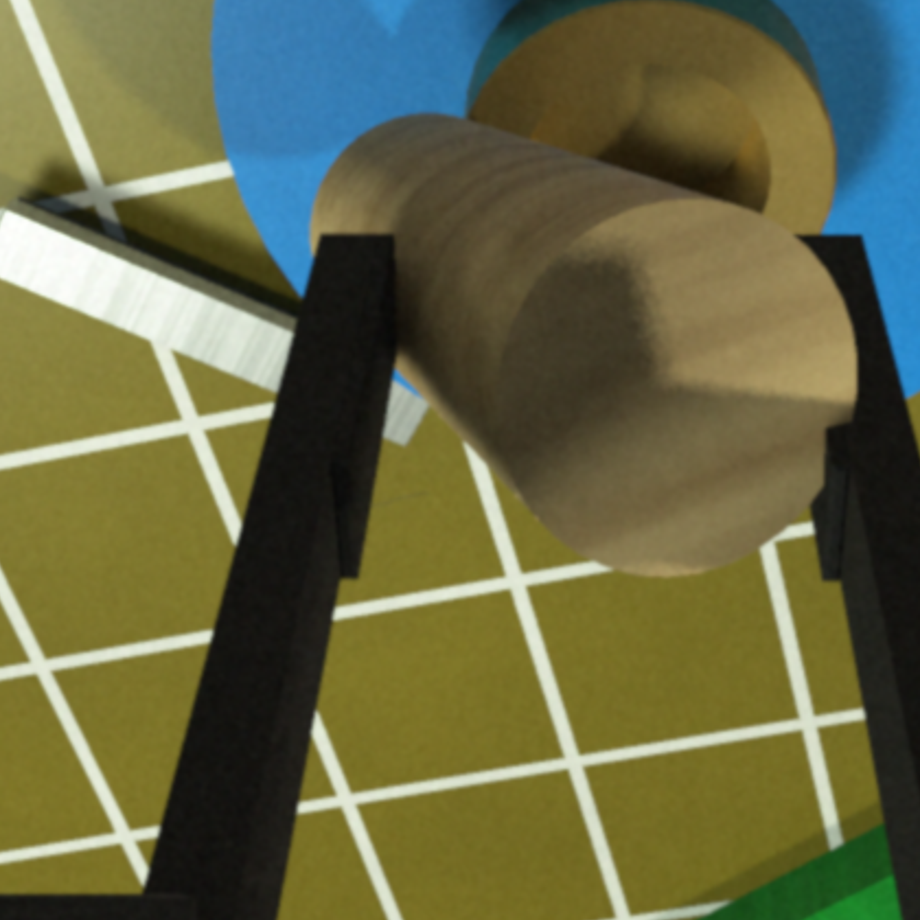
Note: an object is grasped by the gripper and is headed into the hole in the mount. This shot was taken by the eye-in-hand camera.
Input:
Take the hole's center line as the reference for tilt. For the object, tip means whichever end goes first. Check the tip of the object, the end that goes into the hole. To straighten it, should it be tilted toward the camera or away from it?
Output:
Toward the camera
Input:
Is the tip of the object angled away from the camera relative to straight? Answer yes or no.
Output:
yes
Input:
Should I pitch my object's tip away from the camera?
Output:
No.
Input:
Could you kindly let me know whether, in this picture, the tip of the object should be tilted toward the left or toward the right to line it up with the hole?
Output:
The tip should be tilted toward the right.
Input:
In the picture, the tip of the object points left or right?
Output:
left
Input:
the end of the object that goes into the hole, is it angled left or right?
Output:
left
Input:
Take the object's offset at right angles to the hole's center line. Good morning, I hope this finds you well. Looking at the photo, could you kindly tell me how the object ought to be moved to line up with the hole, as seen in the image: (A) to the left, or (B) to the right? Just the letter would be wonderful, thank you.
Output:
B
